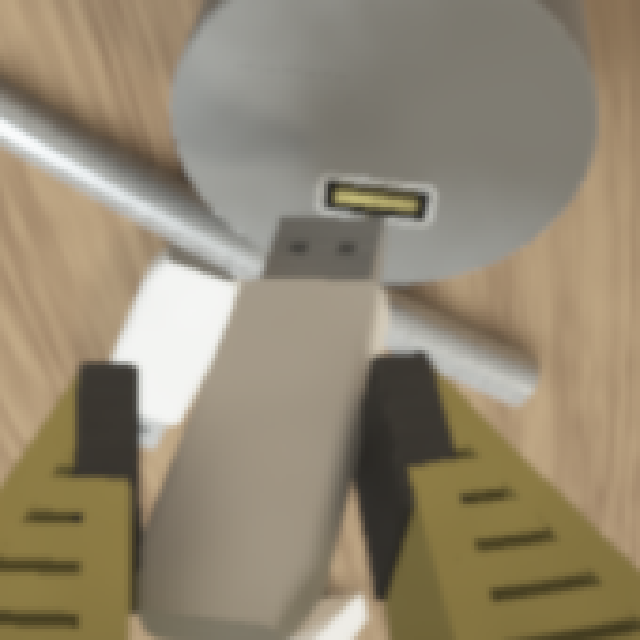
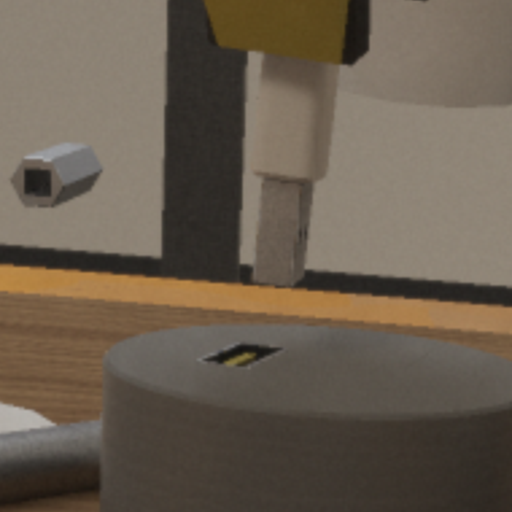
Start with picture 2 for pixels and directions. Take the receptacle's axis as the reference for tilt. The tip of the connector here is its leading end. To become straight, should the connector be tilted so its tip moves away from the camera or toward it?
It should be tilted so its tip moves away from the camera.

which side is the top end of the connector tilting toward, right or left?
right

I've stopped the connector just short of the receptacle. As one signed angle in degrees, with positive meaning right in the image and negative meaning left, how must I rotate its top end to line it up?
-4°

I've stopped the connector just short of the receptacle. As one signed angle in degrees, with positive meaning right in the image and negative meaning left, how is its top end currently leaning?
4°

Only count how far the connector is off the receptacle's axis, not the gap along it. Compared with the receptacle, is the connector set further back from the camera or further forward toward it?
Further back

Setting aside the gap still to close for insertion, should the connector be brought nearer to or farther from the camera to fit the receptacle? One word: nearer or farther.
nearer

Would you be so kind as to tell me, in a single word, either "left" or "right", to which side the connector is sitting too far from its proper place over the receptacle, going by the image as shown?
right

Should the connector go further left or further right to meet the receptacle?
left

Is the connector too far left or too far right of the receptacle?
right
